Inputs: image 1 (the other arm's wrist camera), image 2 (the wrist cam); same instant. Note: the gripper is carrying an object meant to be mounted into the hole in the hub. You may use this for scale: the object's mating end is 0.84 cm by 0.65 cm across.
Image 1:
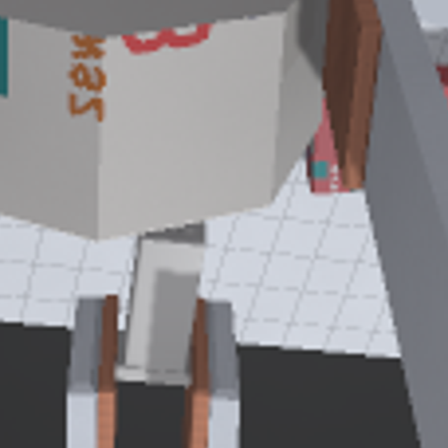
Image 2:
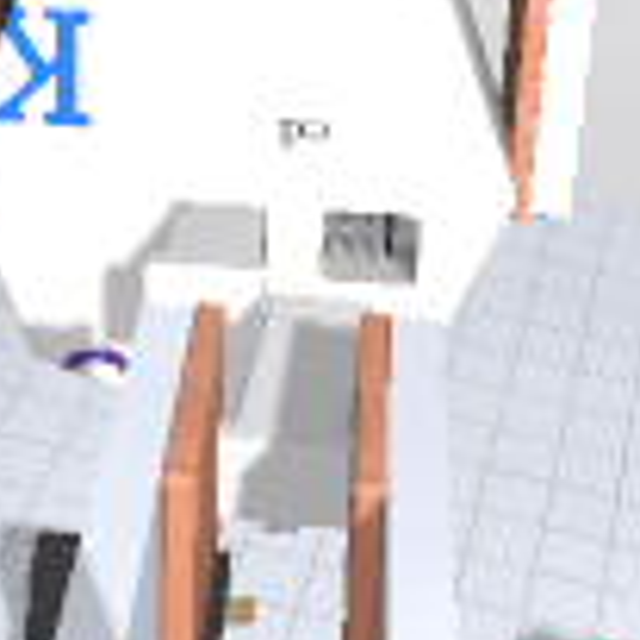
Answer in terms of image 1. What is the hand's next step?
Swing the object's back end 5° to the right and 3° nearer to the camera, pivoting on its leading end. Move the object 3.9 mm to the right. Then push it straight in.
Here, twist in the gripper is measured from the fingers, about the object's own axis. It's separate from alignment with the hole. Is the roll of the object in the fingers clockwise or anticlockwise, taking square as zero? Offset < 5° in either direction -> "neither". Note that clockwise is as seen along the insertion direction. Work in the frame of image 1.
neither
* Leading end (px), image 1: (173, 224)
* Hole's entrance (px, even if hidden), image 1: (210, 103)
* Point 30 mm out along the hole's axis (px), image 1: (199, 306)
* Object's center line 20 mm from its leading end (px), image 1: (155, 346)
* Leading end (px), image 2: (320, 330)
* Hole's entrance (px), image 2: (370, 248)
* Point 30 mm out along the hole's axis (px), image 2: (365, 404)
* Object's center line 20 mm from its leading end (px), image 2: (288, 461)
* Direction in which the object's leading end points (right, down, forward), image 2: [0.09, -0.48, 0.87]
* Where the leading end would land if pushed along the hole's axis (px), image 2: (326, 244)
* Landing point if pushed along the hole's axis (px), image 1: (179, 103)
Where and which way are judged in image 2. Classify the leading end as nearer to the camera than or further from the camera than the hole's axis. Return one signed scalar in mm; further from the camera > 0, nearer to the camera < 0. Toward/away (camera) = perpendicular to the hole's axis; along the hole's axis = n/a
-0.1
